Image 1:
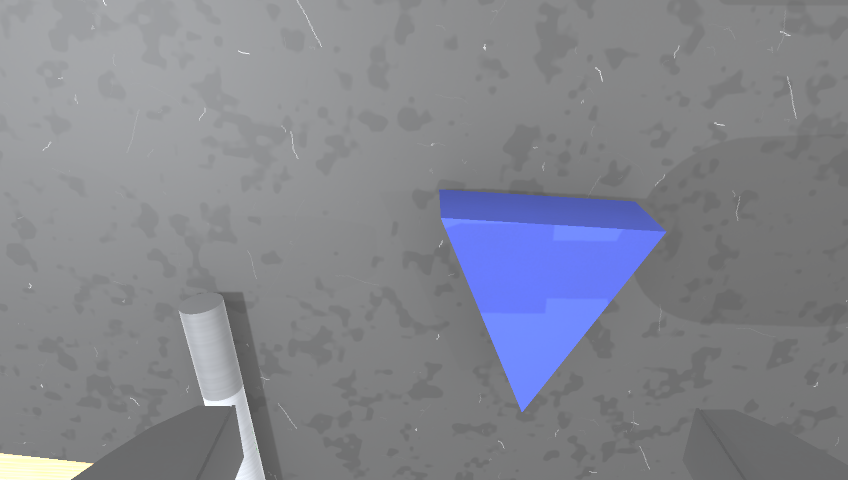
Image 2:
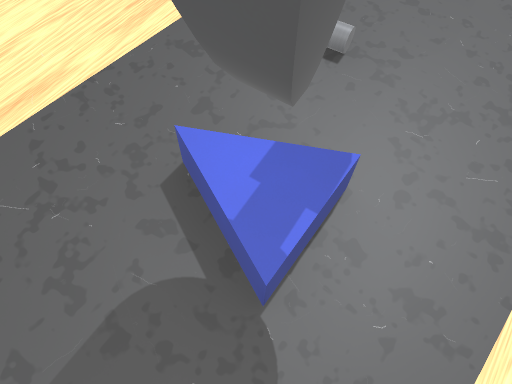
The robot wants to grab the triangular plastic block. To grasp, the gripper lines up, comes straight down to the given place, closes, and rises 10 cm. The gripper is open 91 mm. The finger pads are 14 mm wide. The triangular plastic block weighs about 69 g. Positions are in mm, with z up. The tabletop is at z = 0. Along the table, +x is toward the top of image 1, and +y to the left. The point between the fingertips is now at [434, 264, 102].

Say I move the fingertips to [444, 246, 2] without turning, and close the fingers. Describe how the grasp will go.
A finger hits the triangular plastic block on the way in.
